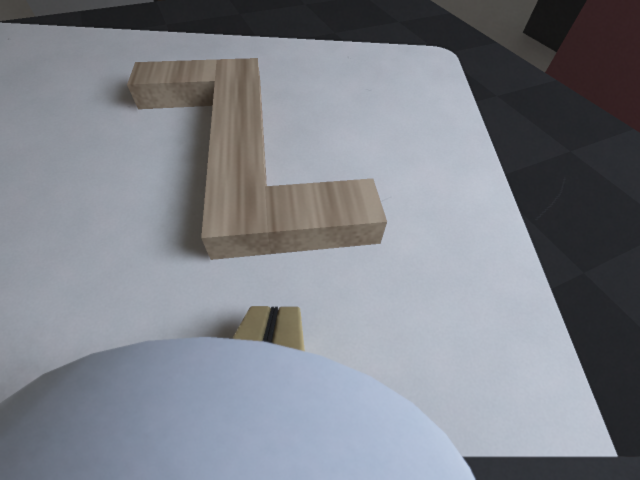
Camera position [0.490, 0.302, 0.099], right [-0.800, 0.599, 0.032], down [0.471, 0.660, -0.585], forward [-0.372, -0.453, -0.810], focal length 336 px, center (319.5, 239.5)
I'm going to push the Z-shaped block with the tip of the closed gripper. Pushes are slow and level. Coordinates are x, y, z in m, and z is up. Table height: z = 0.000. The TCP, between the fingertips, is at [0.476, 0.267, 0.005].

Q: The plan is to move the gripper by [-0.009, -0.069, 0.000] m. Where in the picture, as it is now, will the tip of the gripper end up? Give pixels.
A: [199, 175]

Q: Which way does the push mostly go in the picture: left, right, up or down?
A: up

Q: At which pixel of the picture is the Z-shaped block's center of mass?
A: [238, 138]

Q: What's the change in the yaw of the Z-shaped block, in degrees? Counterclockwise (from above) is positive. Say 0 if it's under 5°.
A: -14

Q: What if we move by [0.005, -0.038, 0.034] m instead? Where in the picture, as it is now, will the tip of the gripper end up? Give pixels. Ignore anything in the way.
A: [166, 169]
